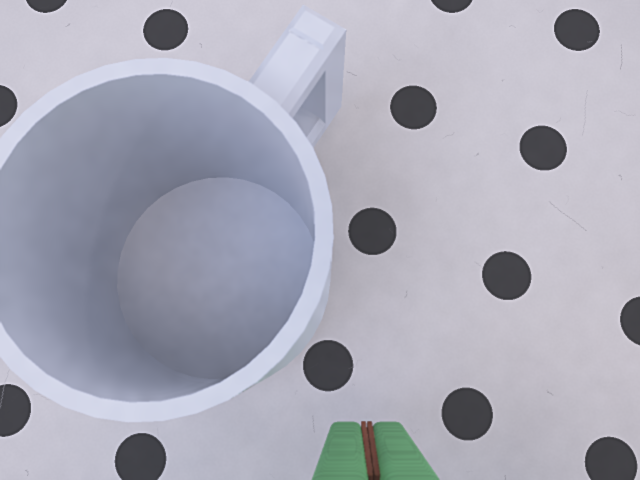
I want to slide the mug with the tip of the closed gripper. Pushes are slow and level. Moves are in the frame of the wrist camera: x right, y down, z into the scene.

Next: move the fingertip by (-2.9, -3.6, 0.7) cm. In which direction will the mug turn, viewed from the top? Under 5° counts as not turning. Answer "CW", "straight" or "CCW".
straight
